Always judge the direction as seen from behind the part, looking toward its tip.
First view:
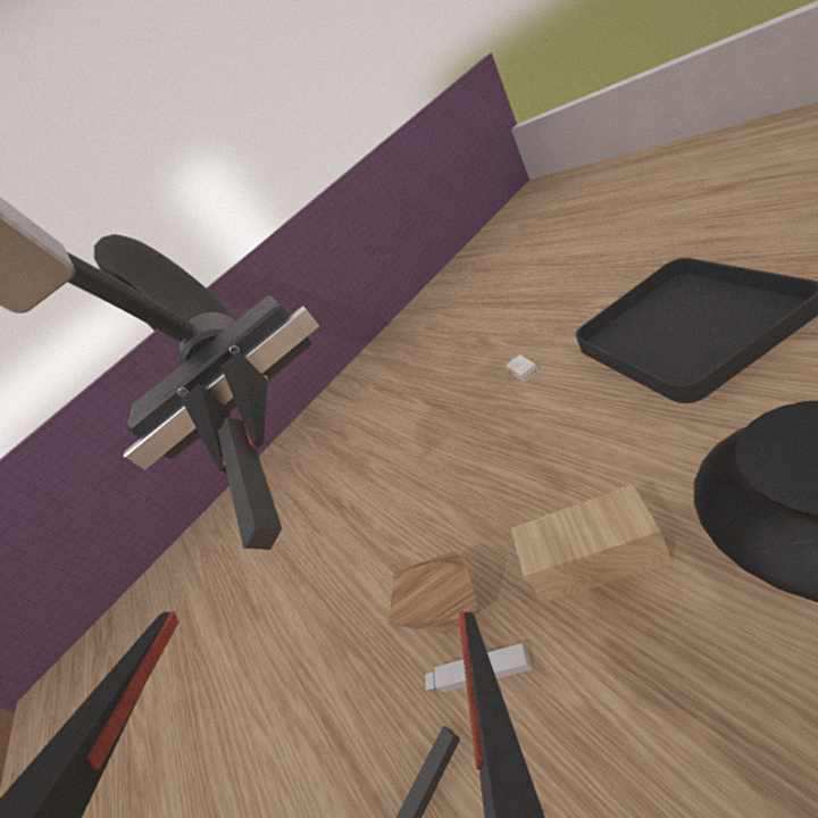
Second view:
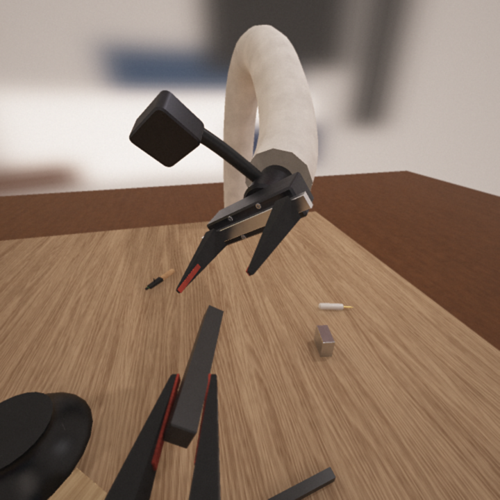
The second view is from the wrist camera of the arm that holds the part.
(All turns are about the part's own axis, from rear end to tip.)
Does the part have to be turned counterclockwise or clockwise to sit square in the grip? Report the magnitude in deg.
26° counterclockwise

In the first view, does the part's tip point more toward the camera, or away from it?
Toward

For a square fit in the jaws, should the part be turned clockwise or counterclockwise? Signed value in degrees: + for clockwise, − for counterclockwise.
-26
